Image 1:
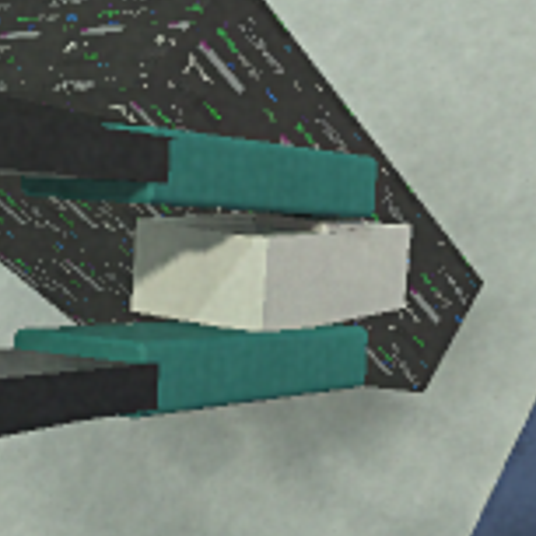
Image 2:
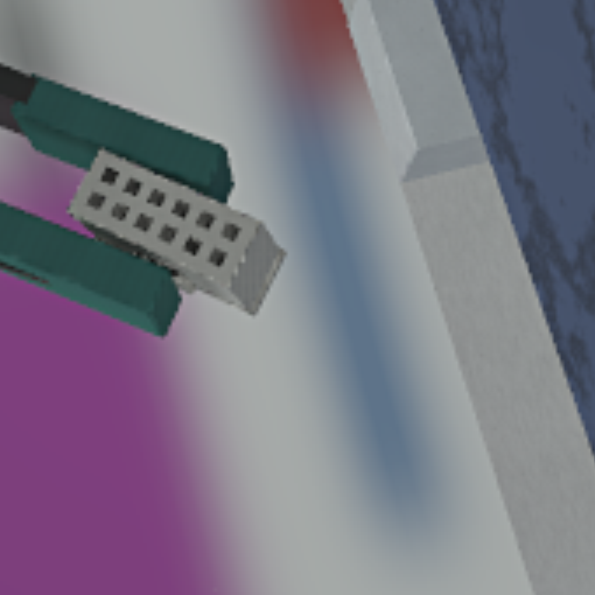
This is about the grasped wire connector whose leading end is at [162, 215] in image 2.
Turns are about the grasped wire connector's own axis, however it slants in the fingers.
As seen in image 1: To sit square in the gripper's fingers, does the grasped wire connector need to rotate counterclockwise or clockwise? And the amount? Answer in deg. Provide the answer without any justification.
clockwise, 5°
